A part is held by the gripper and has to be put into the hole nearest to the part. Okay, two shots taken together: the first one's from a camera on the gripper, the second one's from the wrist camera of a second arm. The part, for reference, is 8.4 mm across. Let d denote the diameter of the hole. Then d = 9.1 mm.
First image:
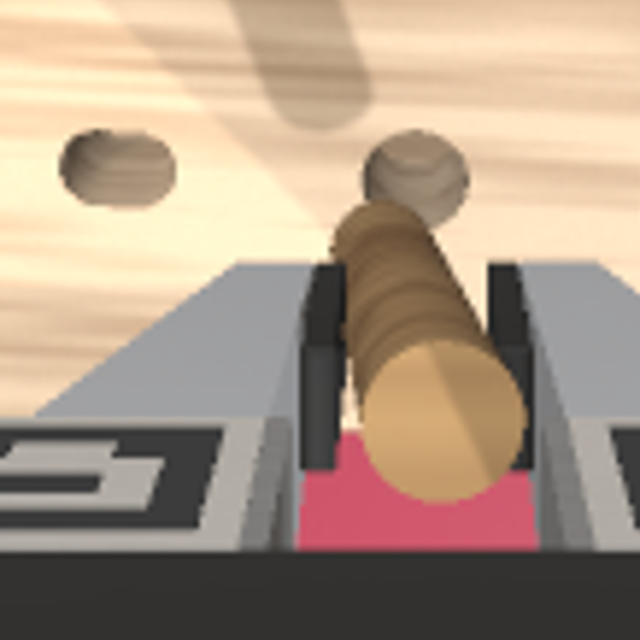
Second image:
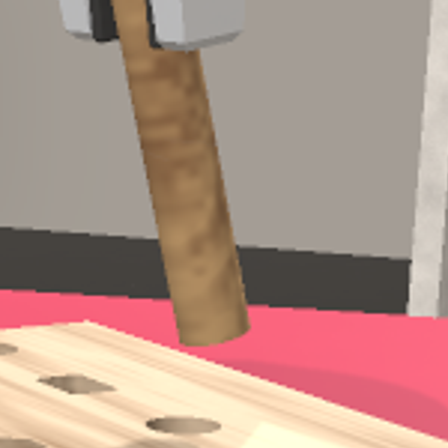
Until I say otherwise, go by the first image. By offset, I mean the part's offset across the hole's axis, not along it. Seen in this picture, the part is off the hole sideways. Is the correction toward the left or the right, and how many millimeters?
Toward the right, 3 mm

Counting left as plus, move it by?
-3 mm

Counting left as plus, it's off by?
3 mm

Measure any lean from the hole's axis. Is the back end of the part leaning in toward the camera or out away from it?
toward

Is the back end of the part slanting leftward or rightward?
It slants rightward.

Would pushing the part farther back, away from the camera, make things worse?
Yes

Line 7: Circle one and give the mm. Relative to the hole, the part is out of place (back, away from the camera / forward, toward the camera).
Back, away from the camera, 2 mm
